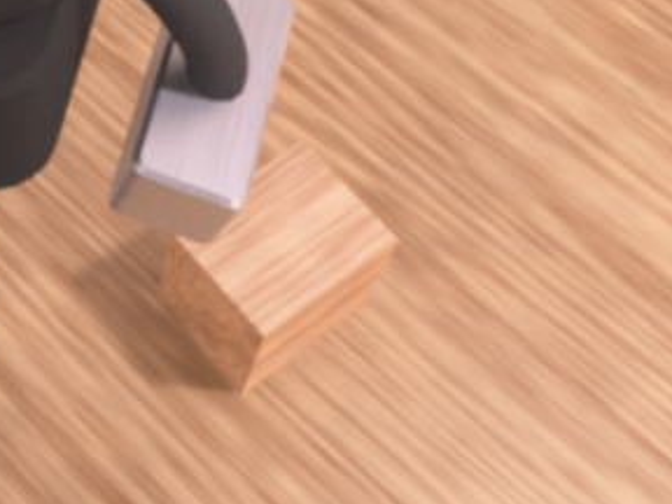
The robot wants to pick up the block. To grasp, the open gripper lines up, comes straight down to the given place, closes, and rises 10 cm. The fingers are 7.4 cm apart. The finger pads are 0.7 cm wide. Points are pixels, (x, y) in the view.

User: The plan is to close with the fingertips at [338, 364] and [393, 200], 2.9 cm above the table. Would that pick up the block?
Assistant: No
